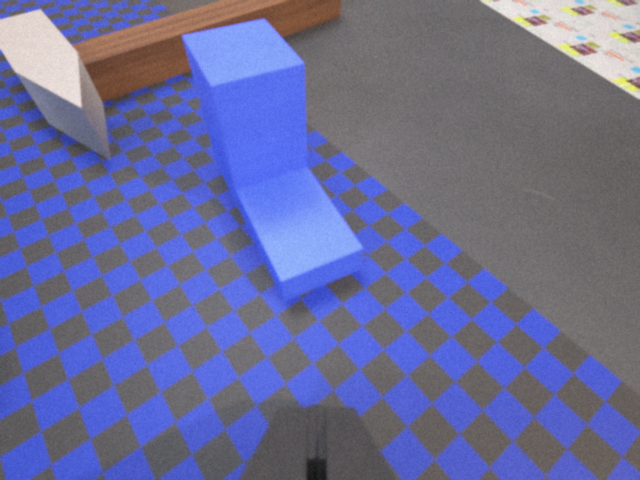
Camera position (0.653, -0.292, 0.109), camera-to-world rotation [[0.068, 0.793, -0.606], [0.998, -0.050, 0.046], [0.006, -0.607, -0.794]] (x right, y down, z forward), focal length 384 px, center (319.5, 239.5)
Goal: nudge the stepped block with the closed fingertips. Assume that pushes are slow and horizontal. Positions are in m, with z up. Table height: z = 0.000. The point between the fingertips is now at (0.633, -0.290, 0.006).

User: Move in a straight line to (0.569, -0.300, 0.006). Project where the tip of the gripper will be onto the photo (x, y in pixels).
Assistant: (276, 228)

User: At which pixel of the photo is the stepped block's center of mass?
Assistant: (262, 146)

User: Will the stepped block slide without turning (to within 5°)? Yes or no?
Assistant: Yes

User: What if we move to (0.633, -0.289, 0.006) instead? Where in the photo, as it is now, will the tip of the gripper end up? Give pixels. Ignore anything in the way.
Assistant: (321, 430)

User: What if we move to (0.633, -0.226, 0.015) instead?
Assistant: (592, 402)
